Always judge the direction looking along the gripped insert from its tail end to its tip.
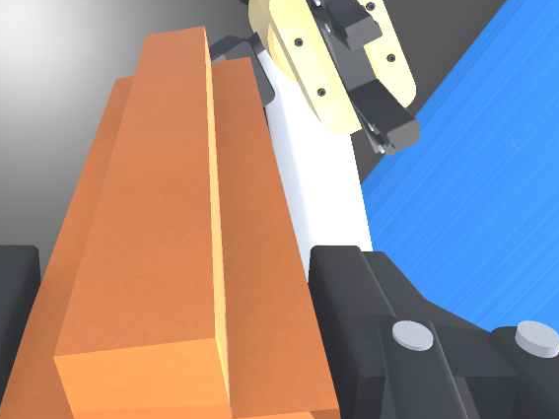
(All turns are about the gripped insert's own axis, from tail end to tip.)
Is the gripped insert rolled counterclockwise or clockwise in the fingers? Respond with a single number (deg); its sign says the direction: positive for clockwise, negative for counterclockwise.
-10.7
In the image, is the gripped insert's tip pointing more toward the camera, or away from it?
away
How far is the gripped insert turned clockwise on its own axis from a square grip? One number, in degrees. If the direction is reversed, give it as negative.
-10.7
